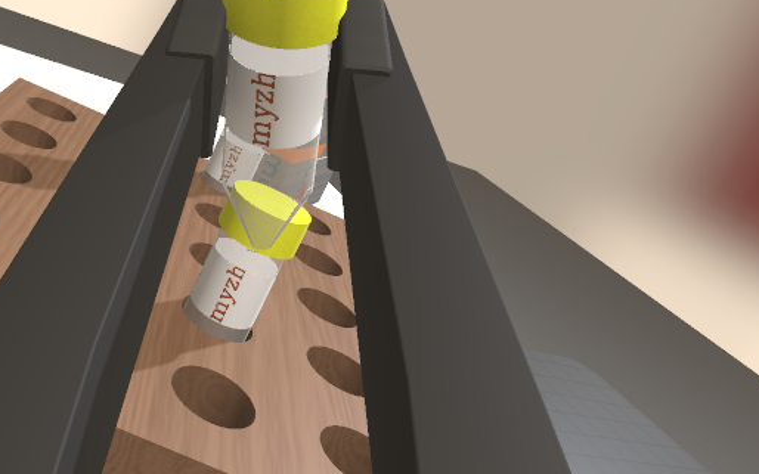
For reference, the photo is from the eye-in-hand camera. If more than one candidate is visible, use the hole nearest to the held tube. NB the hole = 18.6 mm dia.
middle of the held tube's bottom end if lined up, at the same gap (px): (288, 241)
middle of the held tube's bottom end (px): (261, 242)
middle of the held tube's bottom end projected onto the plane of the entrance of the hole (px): (184, 403)
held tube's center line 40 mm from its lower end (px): (278, 59)
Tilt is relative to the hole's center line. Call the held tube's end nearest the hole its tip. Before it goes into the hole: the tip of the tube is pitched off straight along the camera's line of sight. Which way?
Away from the lens
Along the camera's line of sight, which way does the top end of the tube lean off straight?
Toward the camera
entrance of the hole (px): (213, 396)
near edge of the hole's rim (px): (203, 419)
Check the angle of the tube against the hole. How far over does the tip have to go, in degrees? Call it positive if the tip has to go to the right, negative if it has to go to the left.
-14.8°
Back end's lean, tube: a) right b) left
b
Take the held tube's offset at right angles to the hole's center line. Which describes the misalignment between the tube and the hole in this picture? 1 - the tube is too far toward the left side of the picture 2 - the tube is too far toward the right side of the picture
1
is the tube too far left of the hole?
yes
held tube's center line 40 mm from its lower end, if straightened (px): (353, 50)
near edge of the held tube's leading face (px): (259, 249)
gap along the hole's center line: 36 mm
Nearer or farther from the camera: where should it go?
farther
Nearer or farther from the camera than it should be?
nearer
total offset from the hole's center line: 9 mm
